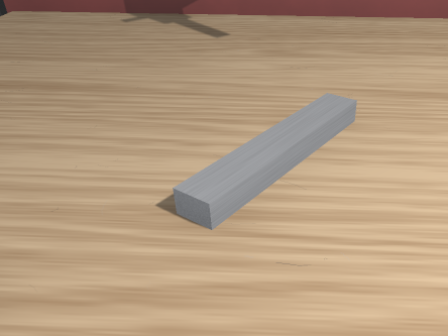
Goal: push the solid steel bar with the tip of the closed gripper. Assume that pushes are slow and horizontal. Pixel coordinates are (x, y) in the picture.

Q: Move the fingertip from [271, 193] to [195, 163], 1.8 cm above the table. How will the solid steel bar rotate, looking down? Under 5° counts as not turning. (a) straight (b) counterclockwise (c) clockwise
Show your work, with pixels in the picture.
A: In the picture, it goes mostly left.
The center of mass is at [280, 148]. Projected to the push's height, it's at [280, 141].
The push's line passes below the center of mass.
Pushing left, below the center of mass, turns it clockwise.
Answer: c
